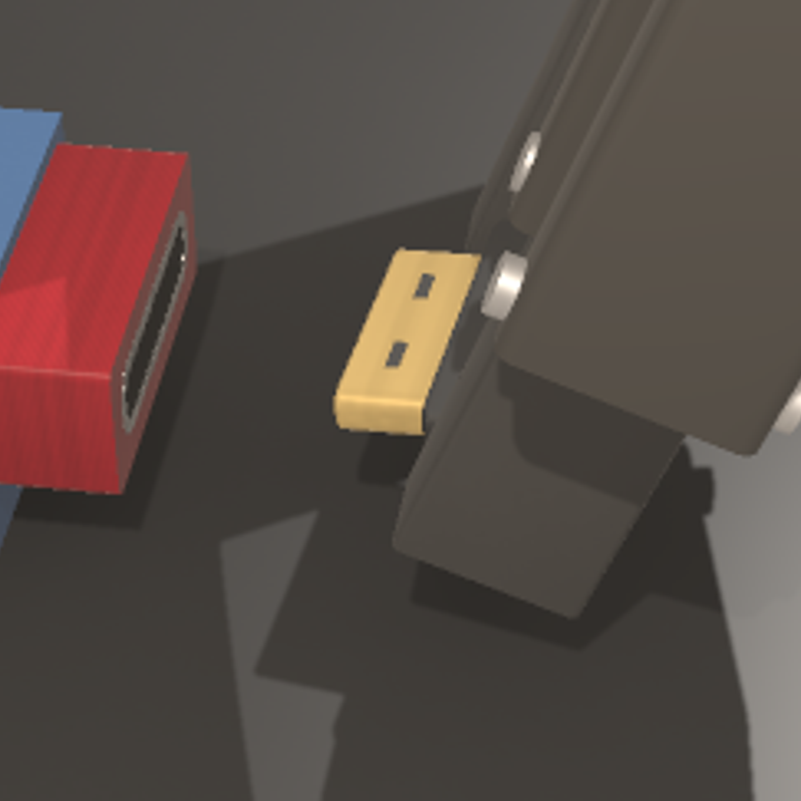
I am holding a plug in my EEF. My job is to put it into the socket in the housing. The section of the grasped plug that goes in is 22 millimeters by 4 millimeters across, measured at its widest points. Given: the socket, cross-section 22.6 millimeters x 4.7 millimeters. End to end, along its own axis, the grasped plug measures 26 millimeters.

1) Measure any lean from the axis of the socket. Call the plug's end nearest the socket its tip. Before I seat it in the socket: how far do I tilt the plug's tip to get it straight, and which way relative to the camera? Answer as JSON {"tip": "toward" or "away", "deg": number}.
{"tip": "toward", "deg": 7}

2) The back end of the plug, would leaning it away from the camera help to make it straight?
Yes
